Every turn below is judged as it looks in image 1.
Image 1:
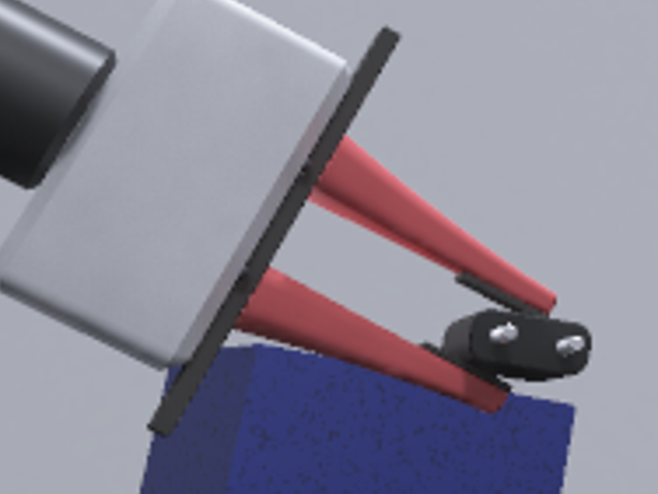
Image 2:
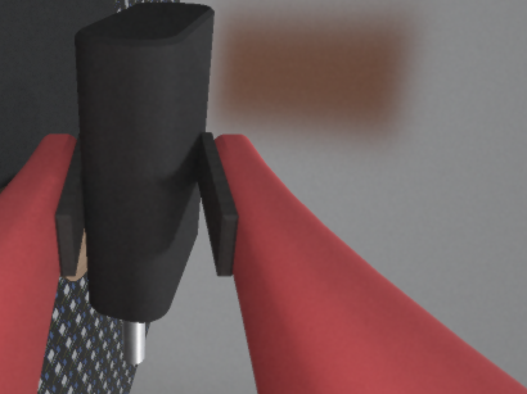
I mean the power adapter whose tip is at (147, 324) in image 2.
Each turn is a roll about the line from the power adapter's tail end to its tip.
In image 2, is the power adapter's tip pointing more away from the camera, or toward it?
Away

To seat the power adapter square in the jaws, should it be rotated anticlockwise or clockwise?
Clockwise
